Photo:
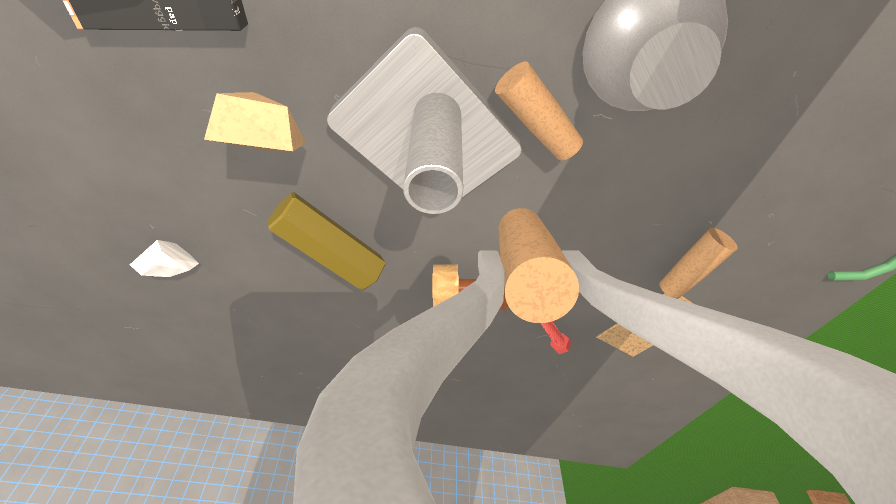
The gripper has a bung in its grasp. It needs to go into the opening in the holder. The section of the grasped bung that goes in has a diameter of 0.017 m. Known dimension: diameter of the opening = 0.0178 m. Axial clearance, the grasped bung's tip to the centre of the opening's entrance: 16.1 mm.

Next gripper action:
Swing the bung's rear end 21.1° away from the camera, pivoting on its tip. Shift the bung 29.4 mm left and 6.4 mm toward the camera. Then slide it straight in.
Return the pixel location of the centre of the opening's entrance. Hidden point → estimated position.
[433, 191]
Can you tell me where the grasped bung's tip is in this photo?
[520, 228]
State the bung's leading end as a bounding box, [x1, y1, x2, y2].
[498, 208, 541, 249]
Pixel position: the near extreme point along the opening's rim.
[430, 170]
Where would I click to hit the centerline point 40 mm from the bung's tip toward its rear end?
[538, 280]
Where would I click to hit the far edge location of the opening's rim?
[435, 210]
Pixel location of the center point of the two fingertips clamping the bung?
[528, 257]
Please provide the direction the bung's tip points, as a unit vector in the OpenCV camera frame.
[0.02, -0.36, 0.93]
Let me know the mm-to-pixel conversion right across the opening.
2.8
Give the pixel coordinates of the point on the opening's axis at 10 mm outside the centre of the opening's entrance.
[432, 208]
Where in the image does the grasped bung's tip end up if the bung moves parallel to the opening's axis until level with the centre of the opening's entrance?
[515, 200]
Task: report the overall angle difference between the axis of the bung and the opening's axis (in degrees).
21.1°
